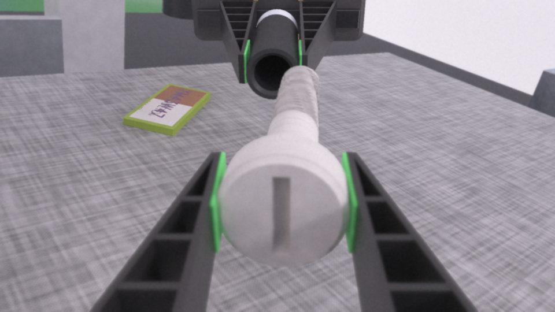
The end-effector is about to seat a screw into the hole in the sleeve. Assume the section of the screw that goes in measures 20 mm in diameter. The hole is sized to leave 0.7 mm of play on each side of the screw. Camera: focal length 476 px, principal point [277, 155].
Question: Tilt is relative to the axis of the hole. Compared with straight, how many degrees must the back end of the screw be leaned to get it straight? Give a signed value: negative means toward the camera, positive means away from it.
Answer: +4°

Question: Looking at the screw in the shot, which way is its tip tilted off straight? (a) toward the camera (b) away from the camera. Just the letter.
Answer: b

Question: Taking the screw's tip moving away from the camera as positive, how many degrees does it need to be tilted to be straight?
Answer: -4°

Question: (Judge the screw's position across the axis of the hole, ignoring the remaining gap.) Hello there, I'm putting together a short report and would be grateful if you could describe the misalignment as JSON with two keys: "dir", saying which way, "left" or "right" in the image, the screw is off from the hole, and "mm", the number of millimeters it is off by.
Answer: {"dir": "right", "mm": 15.0}

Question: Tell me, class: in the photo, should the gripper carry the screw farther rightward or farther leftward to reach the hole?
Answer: It should carry it farther leftward.

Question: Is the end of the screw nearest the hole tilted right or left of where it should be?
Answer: right

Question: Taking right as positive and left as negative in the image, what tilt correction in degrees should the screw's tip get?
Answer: -4°

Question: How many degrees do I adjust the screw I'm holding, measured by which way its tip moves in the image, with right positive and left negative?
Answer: -4°

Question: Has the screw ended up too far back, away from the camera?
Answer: No
